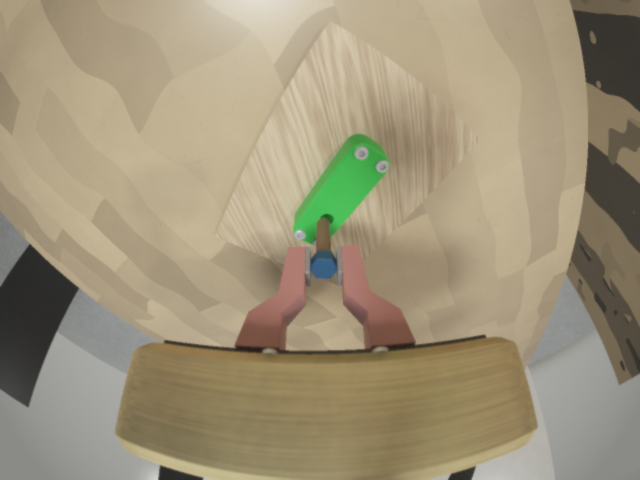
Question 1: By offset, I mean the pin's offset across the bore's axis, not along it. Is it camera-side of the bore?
No.

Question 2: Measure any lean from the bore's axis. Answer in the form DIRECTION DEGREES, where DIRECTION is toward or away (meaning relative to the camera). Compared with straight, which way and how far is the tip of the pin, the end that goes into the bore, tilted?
away 12

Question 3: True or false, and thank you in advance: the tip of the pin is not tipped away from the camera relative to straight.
False

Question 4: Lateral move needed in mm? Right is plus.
2.2 mm

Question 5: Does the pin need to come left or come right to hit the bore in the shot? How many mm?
Right, 2.2 mm
